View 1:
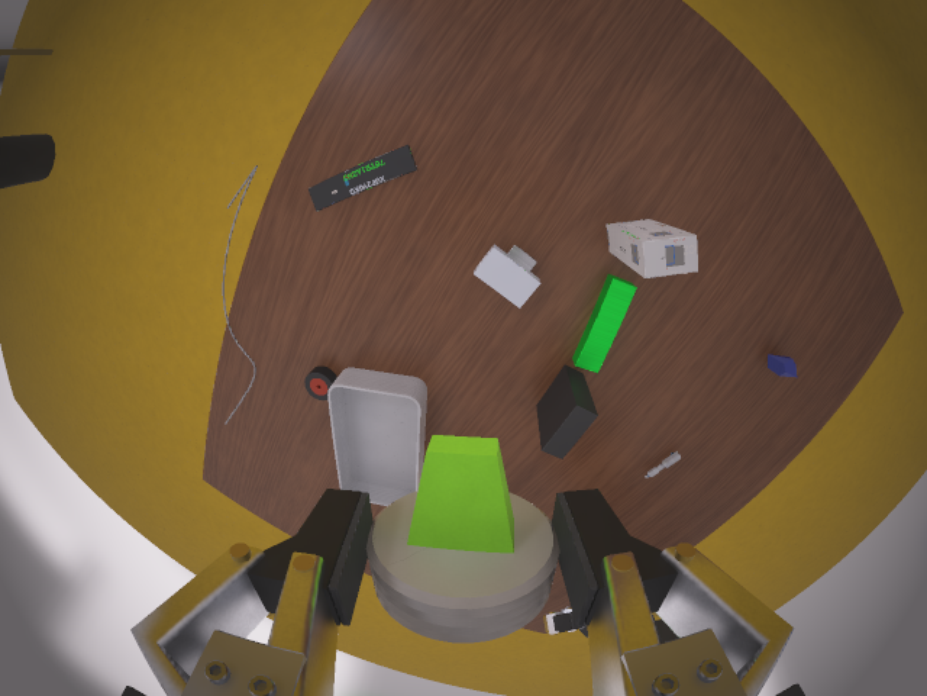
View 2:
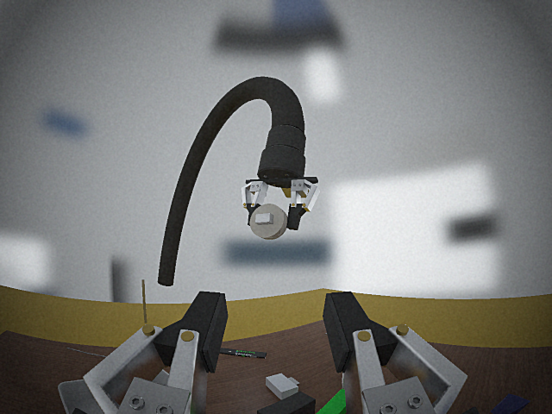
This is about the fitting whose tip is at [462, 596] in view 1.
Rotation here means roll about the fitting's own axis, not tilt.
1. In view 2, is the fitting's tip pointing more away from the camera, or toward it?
Toward
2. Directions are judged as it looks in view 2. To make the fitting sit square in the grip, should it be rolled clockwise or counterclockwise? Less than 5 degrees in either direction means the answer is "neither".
Clockwise
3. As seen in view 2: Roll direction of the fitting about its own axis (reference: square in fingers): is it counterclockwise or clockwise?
Counterclockwise
